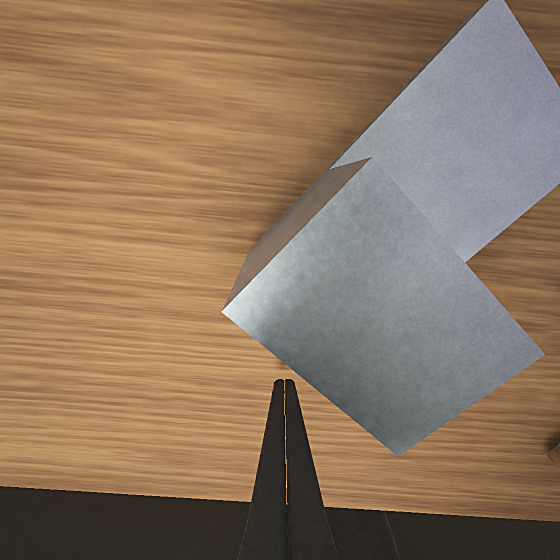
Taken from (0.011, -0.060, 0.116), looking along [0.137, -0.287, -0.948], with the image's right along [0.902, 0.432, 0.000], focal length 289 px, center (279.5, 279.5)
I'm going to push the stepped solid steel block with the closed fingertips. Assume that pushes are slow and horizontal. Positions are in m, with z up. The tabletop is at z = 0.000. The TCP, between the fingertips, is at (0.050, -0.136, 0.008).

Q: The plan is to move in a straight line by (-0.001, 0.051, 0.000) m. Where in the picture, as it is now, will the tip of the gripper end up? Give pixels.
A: (338, 285)

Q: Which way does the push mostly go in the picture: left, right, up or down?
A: up

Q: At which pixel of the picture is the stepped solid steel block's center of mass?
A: (381, 252)

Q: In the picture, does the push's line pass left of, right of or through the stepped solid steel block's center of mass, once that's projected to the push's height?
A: Through it

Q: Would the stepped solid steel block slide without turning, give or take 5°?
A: Yes.
